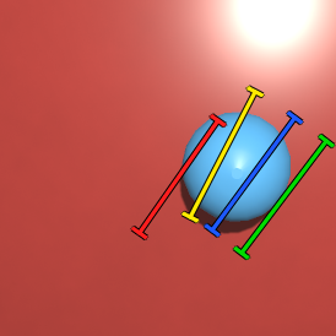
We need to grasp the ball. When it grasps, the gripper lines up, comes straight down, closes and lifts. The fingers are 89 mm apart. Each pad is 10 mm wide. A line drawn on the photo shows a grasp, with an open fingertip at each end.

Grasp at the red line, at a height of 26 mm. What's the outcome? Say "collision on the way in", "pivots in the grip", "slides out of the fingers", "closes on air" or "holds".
collision on the way in
